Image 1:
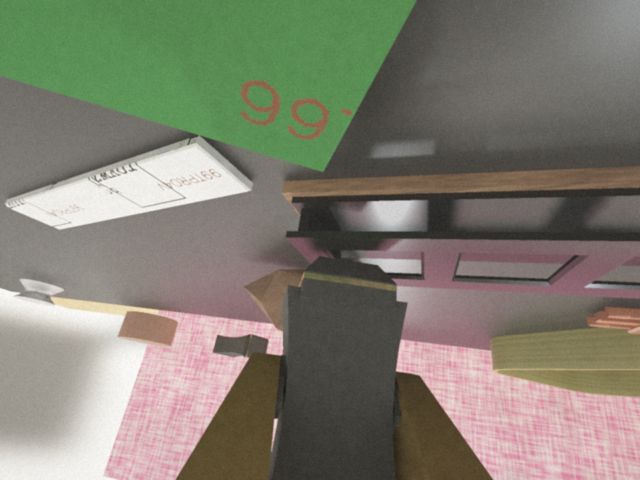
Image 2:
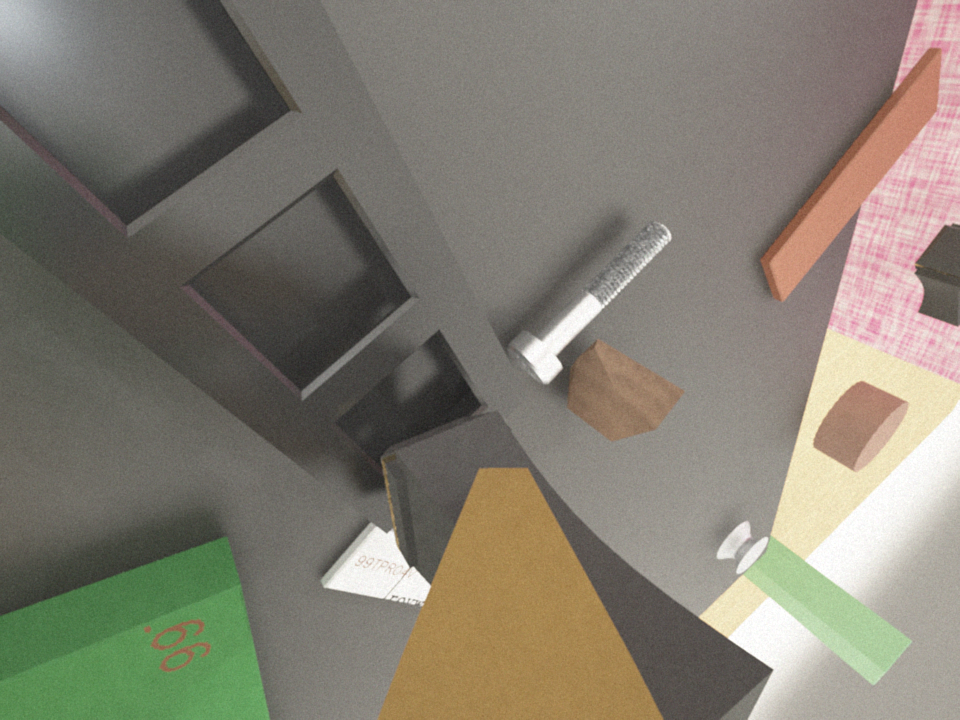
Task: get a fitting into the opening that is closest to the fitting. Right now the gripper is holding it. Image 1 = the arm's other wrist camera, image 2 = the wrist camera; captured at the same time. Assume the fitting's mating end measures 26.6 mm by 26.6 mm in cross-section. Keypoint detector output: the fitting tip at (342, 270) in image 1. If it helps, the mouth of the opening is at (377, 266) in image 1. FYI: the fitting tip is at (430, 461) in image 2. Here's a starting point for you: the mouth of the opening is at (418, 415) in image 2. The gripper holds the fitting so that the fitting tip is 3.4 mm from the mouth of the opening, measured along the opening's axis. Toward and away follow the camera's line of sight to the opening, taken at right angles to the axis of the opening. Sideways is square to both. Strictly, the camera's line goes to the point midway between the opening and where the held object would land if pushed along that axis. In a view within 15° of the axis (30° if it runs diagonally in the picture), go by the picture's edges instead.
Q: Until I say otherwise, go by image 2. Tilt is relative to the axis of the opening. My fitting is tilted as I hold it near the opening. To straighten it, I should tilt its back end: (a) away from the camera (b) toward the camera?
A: a
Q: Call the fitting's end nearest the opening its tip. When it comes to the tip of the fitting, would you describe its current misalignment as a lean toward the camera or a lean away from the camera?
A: Away
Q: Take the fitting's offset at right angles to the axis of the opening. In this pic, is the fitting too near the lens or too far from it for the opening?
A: Too far
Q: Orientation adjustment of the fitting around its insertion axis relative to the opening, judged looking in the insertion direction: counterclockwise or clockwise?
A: counterclockwise
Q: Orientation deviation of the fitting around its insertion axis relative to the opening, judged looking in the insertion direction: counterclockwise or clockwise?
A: clockwise
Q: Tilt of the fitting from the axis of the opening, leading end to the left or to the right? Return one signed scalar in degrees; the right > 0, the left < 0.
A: 4
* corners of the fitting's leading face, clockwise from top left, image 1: (319, 255), (377, 264), (361, 282), (310, 275)
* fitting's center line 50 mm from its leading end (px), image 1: (329, 449)
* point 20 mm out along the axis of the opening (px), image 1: (373, 327)
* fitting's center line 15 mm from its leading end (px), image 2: (462, 502)
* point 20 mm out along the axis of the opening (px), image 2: (470, 465)
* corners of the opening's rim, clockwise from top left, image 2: (336, 425), (437, 335), (484, 407), (401, 486)
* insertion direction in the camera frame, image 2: [-0.60, -0.42, 0.68]
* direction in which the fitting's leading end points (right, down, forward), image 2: [-0.52, -0.44, 0.73]
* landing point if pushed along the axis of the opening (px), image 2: (422, 453)
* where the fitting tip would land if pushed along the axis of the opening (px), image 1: (343, 260)
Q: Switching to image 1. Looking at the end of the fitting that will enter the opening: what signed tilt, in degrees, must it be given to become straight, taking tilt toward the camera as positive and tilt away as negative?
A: 5°
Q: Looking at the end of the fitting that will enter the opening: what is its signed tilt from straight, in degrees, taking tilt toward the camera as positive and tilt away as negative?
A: -5°
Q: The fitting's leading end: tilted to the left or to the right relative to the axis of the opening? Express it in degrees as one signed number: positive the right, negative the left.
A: -2
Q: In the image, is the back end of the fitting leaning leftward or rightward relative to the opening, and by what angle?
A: Rightward, 2°
